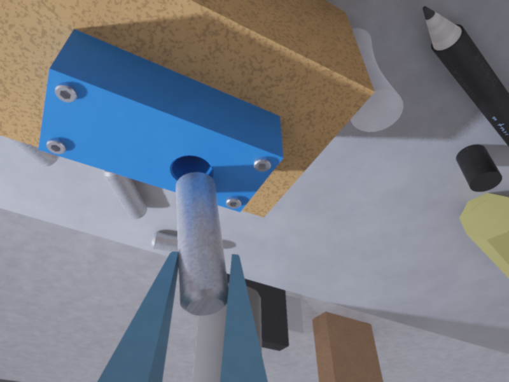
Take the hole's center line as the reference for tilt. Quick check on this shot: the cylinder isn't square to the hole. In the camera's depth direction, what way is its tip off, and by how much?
Away from the camera, 3.2°
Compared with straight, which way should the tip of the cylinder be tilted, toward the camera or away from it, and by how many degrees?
Toward the camera, 3.2°
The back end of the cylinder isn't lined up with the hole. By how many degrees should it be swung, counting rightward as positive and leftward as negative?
-8.3°
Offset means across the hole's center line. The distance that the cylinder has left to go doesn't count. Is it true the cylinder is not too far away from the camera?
No
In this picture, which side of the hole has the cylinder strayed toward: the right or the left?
It has strayed toward the right.
